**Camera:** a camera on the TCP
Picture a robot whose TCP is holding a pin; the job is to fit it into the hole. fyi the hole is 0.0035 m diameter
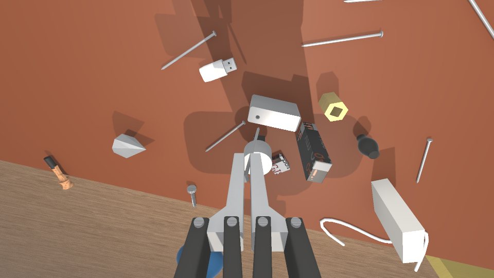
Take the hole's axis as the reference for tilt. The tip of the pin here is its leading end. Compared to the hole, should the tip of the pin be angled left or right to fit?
Left.
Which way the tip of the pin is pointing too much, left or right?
It points too much to the right.
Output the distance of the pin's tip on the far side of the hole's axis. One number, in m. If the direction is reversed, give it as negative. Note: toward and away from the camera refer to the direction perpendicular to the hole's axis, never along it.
-0.001
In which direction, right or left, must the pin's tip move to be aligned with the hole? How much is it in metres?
Left, 0.002 m
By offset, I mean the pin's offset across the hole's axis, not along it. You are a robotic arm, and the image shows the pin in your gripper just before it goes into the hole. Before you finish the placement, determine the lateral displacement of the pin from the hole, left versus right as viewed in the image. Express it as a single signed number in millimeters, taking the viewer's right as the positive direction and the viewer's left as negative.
+2 mm
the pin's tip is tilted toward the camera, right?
no
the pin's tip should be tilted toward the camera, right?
yes
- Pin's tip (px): [258, 127]
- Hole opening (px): [257, 117]
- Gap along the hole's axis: 0.023 m
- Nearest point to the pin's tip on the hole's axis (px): [256, 128]
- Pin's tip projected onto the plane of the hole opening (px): [259, 116]
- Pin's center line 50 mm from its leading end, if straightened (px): [256, 160]
